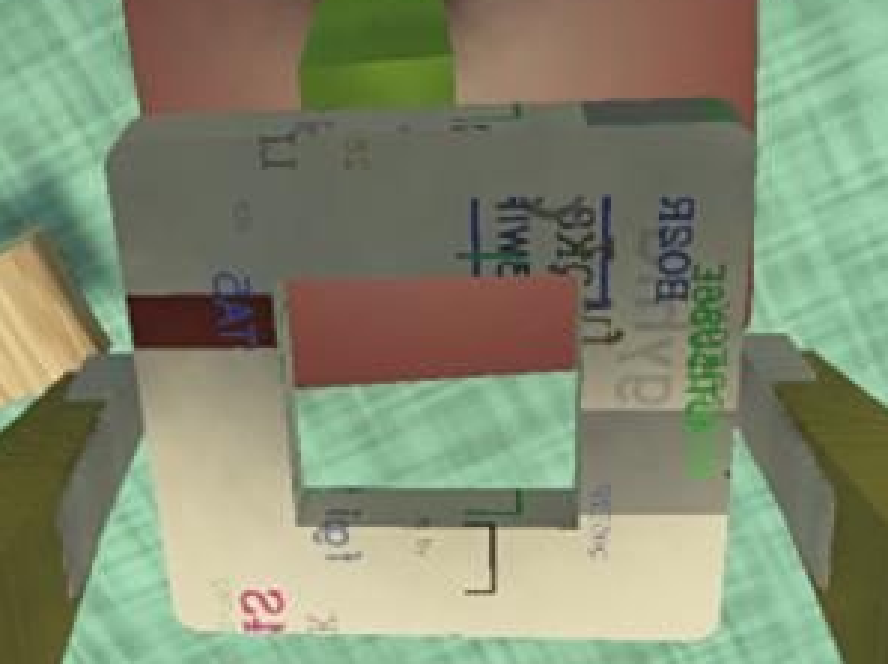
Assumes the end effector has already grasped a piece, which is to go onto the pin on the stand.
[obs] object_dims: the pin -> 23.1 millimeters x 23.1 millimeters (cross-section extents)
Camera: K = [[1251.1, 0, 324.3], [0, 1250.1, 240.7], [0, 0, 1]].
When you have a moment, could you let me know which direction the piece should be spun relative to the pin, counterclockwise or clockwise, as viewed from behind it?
Counterclockwise
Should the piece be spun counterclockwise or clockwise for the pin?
Counterclockwise
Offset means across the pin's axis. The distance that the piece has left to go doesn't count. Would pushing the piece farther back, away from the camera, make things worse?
Yes
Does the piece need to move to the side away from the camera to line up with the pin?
No
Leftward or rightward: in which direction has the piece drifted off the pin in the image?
Rightward
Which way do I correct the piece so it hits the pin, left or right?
left
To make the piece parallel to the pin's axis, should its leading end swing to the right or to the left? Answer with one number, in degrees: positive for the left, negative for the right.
3
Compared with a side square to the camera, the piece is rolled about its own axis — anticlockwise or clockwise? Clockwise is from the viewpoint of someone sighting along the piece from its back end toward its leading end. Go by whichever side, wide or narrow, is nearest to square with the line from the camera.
anticlockwise
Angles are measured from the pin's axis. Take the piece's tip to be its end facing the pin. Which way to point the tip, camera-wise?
Away from the camera.
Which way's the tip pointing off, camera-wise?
Toward the camera.
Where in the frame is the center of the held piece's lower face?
[432, 372]
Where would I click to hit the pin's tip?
[381, 136]
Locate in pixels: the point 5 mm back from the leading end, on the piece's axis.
[431, 401]
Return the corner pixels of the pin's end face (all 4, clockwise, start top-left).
[297, 68], [453, 54], [463, 202], [313, 214]
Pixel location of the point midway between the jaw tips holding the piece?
[431, 381]
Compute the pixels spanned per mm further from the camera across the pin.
6.4
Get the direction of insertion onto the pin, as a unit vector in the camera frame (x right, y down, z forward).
[0.05, -0.36, 0.93]
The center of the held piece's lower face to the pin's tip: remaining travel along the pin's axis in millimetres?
74.1 mm
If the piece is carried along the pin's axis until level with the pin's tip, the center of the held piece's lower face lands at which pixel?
[419, 145]
